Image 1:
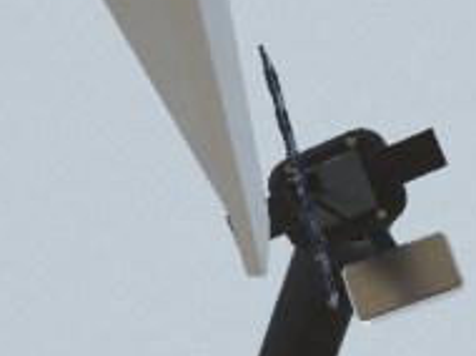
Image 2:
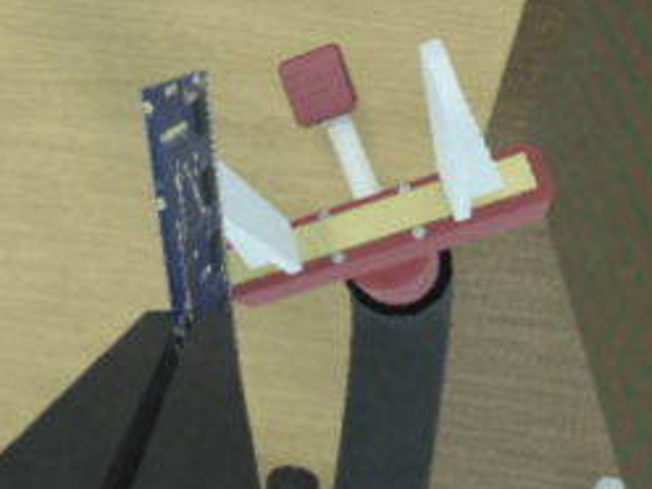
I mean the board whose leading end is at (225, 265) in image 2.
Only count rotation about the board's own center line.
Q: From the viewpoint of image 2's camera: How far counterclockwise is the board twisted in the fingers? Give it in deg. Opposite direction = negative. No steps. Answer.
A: 7
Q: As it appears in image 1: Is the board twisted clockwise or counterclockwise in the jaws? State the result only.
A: Clockwise
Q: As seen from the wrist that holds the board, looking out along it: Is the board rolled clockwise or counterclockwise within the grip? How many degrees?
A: Counterclockwise, 7°
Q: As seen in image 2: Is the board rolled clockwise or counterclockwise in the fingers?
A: Counterclockwise
